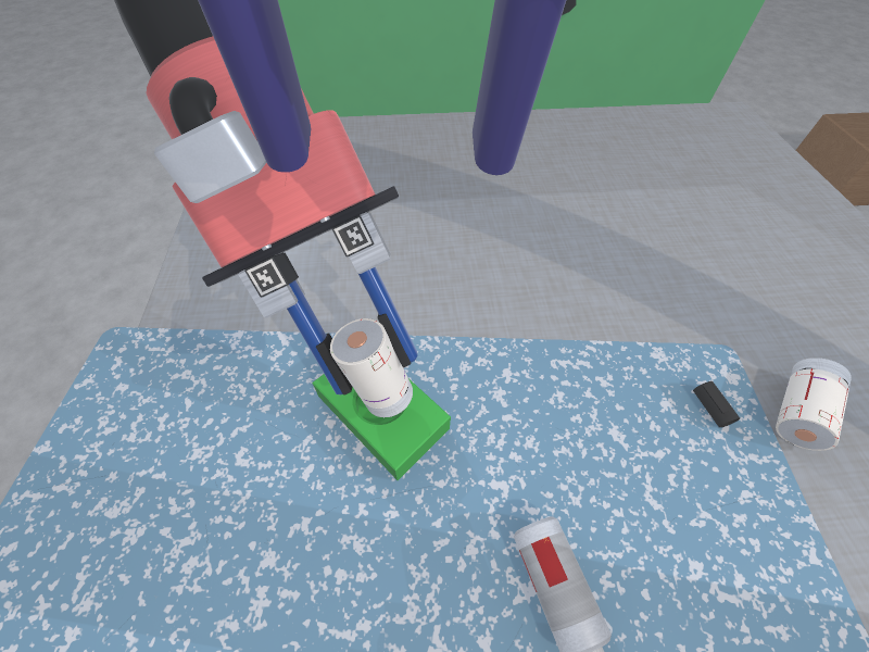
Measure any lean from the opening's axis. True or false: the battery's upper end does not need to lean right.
false

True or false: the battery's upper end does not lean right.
true

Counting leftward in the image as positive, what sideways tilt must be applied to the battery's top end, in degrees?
-11.5°

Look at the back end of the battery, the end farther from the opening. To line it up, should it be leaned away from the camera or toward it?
Toward it

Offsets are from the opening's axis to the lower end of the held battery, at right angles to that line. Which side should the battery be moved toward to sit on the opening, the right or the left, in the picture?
left

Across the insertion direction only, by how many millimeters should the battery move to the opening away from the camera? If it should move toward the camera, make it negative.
+5 mm

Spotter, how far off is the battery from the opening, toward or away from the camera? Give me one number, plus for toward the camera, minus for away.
+5 mm

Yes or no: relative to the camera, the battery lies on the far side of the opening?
No
